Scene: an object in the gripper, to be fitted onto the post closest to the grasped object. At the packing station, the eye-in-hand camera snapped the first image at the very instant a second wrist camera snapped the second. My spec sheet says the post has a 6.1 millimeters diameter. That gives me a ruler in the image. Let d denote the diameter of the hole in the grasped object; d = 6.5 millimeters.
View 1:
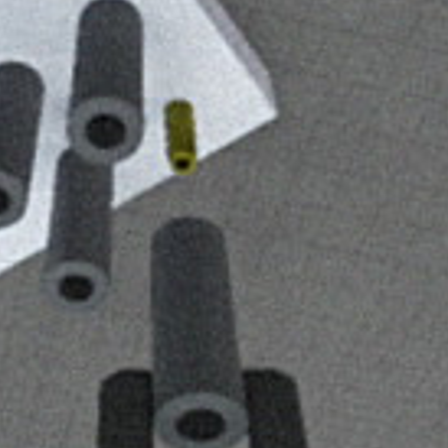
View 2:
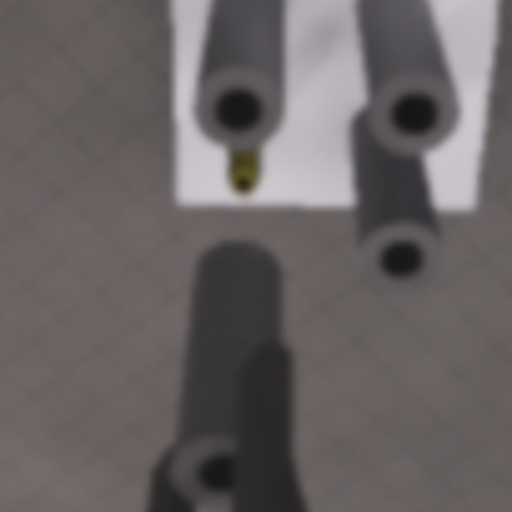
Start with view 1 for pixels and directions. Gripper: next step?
It's lined up and straight, so push it straight on.
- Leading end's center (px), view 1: (187, 245)
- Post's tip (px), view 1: (182, 163)
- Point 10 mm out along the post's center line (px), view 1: (184, 196)
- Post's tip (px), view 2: (243, 184)
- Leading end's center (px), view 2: (238, 275)
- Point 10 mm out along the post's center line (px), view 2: (240, 220)
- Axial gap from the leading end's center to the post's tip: 23.8 mm
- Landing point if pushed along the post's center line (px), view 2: (244, 184)
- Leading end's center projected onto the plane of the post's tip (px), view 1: (181, 163)
